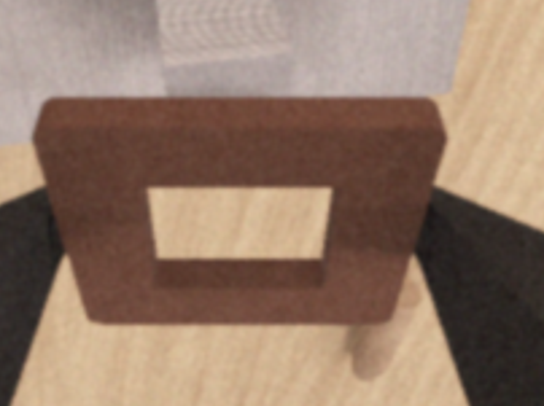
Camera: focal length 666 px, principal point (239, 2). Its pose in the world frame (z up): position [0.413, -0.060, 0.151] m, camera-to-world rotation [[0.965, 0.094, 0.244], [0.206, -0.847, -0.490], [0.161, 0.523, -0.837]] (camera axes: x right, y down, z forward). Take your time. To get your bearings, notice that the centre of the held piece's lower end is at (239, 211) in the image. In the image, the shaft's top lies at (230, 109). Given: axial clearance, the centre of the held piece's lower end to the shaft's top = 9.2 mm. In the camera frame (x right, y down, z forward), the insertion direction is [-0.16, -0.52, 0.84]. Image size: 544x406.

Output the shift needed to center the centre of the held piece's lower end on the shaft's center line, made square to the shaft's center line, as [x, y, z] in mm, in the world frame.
[-4.0, 17.4, 0.0]
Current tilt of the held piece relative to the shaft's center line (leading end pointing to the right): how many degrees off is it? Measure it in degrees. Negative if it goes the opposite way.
10.2
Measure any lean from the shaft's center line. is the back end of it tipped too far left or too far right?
left
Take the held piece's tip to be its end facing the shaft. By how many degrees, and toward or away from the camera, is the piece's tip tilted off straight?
6.0 degrees, toward the camera.
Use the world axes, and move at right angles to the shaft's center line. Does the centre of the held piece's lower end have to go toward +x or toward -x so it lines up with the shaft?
-x
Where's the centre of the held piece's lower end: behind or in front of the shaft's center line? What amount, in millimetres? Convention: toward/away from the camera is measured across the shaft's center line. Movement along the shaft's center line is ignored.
17.7 mm behind
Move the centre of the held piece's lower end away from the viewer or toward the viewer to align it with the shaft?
toward
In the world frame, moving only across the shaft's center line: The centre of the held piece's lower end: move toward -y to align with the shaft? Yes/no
no
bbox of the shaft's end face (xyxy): [163, 52, 293, 161]
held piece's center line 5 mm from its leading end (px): (239, 234)
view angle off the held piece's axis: 56.8 deg
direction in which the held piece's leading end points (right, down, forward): [0.00, -0.63, 0.77]
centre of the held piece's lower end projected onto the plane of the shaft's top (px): (232, 175)
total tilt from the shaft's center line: 11.8 deg
